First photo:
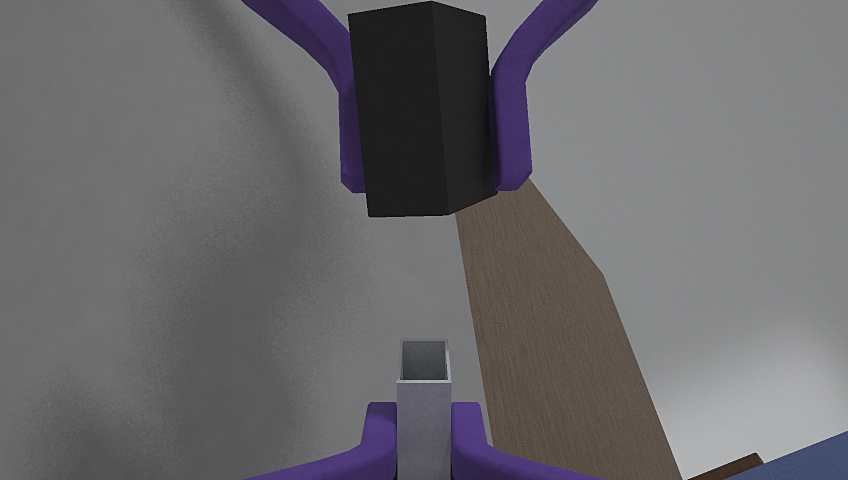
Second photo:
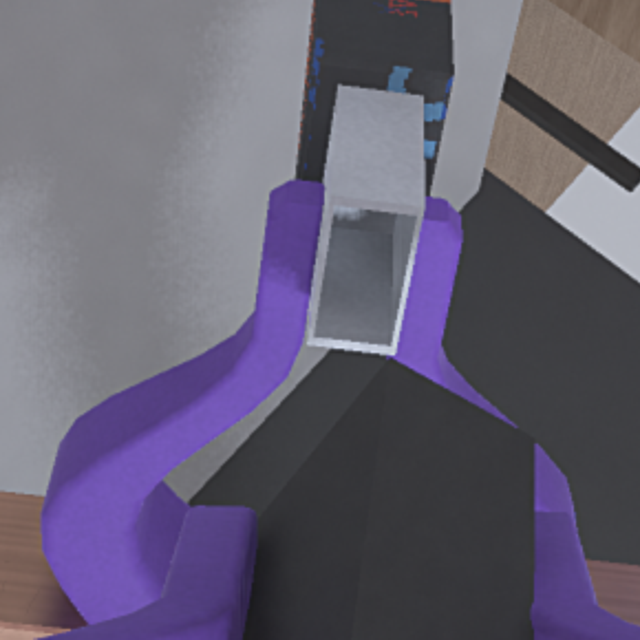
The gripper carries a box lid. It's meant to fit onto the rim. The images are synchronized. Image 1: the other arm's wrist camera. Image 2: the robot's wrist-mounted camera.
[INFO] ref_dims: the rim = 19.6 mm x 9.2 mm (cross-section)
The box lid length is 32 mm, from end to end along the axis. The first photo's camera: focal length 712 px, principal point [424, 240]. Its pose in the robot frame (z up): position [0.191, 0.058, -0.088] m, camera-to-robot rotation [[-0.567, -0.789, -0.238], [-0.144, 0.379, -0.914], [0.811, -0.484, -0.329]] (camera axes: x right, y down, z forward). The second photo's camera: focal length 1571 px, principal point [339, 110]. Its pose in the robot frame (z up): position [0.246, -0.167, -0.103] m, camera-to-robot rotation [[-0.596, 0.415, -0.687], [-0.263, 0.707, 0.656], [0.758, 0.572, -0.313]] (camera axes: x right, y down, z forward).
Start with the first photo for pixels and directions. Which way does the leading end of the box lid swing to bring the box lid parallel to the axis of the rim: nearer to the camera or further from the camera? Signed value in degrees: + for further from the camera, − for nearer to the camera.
5
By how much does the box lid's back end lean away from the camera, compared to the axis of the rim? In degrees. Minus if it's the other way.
5
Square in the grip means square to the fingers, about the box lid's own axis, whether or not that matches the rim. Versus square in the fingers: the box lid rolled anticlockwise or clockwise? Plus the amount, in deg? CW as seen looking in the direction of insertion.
32 deg clockwise
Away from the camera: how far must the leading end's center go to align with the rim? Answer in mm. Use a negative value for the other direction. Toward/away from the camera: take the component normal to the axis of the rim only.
-0.9
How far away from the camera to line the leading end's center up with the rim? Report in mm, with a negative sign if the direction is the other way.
-0.9
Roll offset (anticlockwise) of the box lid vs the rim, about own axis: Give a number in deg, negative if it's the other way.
-23
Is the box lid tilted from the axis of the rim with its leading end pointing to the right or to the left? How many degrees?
5 deg right
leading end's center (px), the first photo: [437, 205]
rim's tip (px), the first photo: [424, 359]
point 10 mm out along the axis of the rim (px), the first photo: [424, 307]
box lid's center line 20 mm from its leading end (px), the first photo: [427, 87]
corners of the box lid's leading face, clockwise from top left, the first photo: [368, 218], [428, 197], [498, 194], [449, 215]
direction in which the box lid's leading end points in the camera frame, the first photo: [0.09, 0.98, 0.17]
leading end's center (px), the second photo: [384, 487]
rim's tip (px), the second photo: [363, 278]
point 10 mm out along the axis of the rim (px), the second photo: [361, 346]
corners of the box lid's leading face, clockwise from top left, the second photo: [390, 354], [535, 435], [378, 607], [243, 535]
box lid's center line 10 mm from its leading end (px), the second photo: [373, 573]
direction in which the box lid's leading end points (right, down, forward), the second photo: [0.11, -0.48, 0.87]
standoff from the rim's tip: 28.2 mm
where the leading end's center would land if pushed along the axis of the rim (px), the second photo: [388, 274]
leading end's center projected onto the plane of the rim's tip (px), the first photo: [436, 357]
